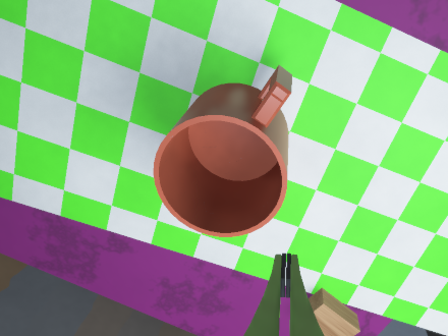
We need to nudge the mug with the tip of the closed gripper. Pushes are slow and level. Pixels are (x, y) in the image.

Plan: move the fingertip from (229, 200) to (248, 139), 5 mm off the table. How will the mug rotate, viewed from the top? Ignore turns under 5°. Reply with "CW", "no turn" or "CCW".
CCW
